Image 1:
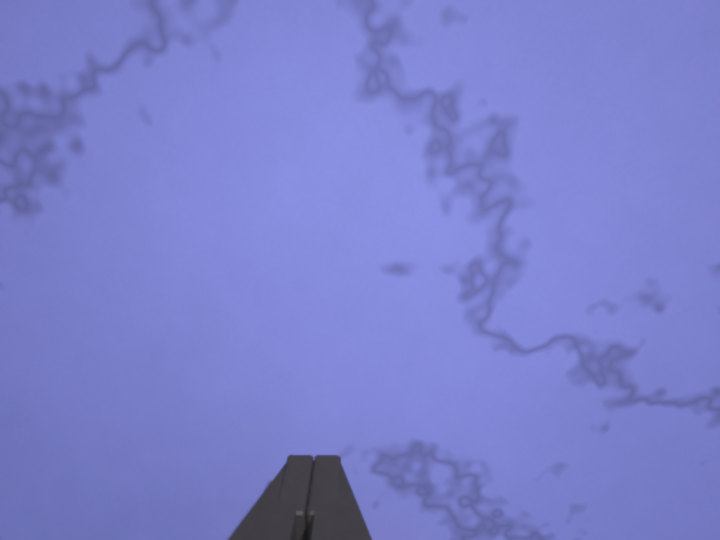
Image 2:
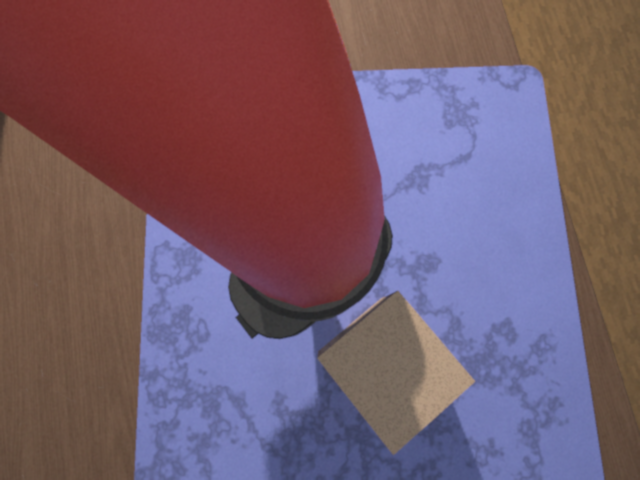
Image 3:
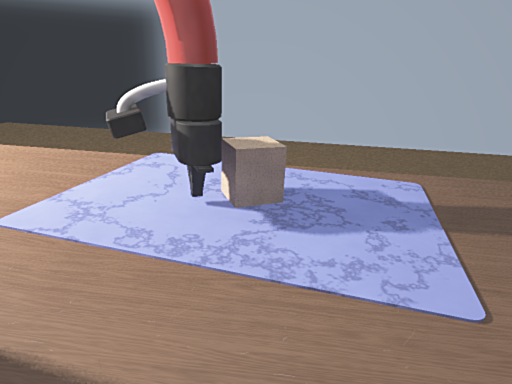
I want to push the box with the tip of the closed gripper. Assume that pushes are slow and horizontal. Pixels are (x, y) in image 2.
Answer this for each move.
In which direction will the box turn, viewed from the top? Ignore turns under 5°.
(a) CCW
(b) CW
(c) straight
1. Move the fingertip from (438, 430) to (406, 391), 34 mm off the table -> c
